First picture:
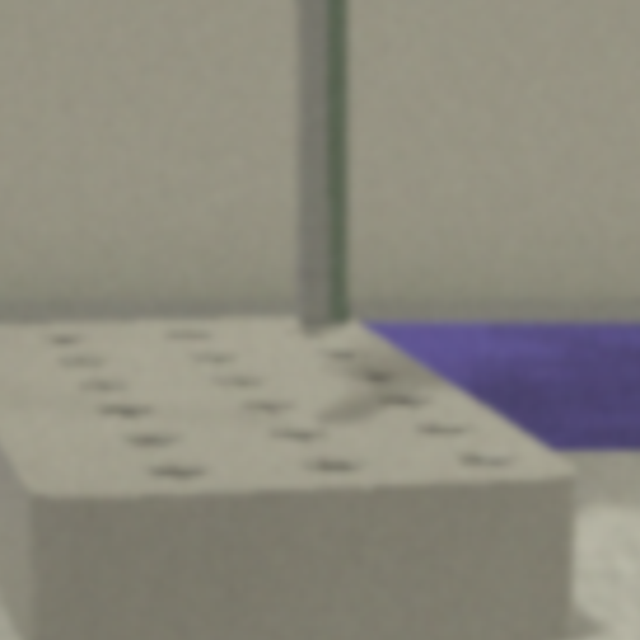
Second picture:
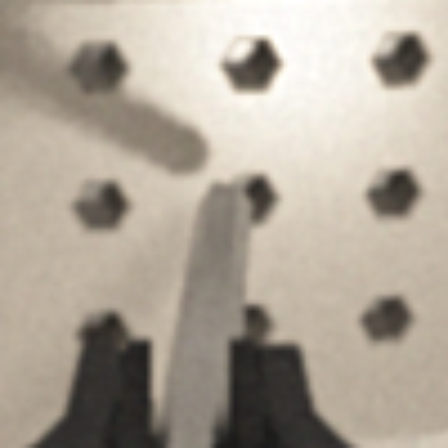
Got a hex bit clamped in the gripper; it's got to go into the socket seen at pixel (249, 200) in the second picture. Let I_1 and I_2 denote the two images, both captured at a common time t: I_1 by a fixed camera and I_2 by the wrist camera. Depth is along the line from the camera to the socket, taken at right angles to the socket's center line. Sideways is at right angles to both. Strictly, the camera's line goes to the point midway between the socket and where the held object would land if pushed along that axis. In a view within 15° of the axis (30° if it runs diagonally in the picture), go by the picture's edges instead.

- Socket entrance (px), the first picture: (299, 432)
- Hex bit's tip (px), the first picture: (323, 327)
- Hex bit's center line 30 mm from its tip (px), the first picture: (321, 89)
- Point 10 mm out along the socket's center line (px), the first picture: (299, 354)
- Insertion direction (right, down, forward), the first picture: [-0.01, 0.97, 0.26]
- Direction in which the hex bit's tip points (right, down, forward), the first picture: [0.01, 1.00, 0.06]
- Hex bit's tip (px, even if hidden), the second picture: (225, 204)
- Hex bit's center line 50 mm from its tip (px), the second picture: (204, 363)
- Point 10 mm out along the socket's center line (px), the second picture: (262, 226)
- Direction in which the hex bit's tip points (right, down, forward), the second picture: [0.07, -0.32, 0.94]
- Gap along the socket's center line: 12.5 mm
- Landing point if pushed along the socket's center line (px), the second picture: (210, 172)
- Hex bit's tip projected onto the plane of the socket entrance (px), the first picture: (323, 424)

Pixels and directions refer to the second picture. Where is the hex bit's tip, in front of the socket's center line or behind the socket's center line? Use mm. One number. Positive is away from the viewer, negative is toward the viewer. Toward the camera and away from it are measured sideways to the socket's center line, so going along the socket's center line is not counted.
-6.2

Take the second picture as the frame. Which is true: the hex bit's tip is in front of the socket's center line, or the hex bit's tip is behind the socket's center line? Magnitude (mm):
In front, 6.2 mm

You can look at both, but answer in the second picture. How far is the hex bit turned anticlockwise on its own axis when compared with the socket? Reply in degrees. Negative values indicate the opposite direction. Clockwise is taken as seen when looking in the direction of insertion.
-1

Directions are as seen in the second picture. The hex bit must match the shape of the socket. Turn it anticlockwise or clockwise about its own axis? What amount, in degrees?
Anticlockwise, 1°

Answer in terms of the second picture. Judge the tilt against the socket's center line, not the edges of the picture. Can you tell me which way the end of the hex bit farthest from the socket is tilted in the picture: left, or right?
Left

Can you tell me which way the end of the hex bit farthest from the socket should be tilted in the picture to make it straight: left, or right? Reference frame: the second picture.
Right

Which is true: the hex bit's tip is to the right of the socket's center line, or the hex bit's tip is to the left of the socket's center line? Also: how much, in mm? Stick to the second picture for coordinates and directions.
Left, 3.1 mm

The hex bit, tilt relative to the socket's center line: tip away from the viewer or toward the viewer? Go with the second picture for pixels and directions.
Away

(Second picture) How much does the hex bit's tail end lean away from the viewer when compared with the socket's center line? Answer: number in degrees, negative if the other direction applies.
-7
